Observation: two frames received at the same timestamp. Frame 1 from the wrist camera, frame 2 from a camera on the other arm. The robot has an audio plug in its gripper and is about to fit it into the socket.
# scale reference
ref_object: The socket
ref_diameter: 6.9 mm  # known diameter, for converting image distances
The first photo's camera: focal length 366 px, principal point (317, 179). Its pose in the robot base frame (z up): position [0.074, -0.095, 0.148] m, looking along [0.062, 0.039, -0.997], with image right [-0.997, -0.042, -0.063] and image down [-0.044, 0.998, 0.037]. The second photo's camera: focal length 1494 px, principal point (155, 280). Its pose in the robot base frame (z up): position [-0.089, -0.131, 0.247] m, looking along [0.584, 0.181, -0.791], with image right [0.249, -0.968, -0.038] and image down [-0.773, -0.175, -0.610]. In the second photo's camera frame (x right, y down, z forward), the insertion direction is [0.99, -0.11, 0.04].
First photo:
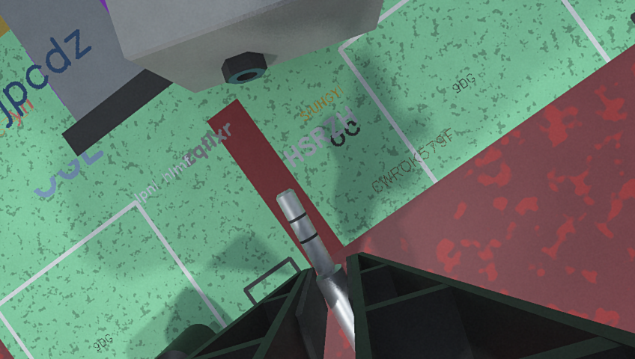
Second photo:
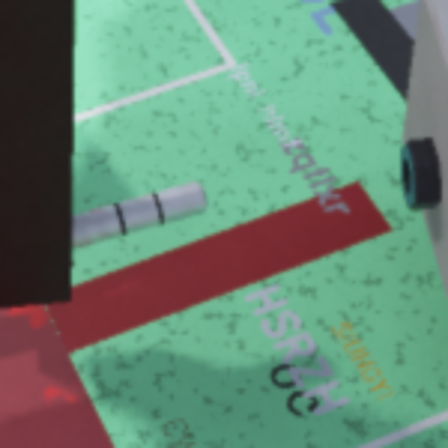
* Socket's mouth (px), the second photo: (407, 176)
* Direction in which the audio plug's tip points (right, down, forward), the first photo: [-0.48, -0.88, -0.03]
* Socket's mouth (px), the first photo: (246, 76)
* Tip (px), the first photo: (283, 191)
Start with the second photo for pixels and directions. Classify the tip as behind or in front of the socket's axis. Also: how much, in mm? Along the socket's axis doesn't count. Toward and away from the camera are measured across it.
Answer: 1 mm behind
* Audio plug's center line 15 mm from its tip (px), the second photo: (129, 216)
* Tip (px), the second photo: (205, 195)
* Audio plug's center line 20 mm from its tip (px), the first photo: (313, 245)
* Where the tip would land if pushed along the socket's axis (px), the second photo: (406, 174)
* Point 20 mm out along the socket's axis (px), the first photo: (266, 135)
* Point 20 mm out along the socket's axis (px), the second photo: (303, 187)
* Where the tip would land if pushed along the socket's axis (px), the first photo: (245, 77)
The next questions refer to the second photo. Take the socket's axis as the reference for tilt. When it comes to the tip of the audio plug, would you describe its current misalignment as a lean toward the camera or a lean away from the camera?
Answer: Away
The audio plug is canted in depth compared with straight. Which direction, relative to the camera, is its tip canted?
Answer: Away from the camera
